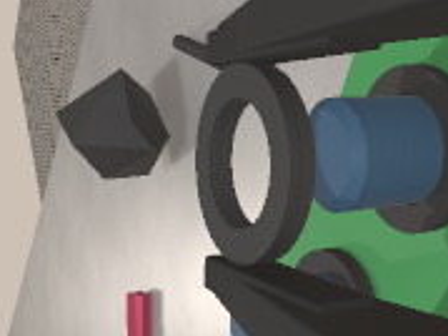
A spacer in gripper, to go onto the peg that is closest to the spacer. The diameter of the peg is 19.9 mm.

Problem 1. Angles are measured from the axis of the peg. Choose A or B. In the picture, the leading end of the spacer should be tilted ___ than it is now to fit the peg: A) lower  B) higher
B

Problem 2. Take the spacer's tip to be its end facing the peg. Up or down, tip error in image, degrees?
Down 2°

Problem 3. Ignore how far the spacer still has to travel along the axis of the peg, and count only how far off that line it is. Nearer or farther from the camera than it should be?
nearer

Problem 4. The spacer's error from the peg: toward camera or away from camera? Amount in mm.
Toward camera, 2.9 mm.
